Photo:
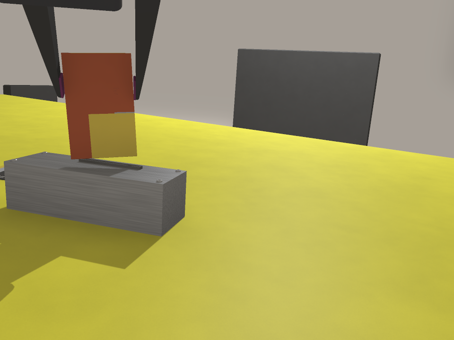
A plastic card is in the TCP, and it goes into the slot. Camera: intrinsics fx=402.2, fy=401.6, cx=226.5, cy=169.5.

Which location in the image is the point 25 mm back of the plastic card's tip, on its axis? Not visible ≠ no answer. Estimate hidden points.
(102, 128)
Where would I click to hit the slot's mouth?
(110, 162)
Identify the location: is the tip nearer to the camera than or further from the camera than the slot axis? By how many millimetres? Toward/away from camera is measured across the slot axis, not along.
Can't tell exactly from this view: somewhere between 13.0 mm nearer and 3.0 mm further. A closer look or another angle would help.
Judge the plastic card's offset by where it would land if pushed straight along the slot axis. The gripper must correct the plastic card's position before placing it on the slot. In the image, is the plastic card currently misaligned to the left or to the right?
To the left
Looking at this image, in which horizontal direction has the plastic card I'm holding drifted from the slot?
To the left.
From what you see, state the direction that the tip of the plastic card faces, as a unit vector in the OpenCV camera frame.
[0.01, 0.98, 0.21]
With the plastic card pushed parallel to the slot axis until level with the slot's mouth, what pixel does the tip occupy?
(104, 163)
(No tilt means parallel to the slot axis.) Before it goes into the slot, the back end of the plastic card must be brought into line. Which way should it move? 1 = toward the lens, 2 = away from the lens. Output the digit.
1
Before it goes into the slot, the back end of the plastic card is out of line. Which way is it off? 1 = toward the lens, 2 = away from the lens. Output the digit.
2
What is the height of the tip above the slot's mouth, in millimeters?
4.7 mm
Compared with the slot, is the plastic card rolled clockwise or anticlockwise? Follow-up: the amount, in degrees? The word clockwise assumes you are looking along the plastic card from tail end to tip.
Anticlockwise, 28.5 degrees
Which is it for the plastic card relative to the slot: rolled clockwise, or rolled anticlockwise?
Anticlockwise
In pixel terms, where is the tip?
(104, 157)
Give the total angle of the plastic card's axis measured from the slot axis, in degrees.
4.7 degrees
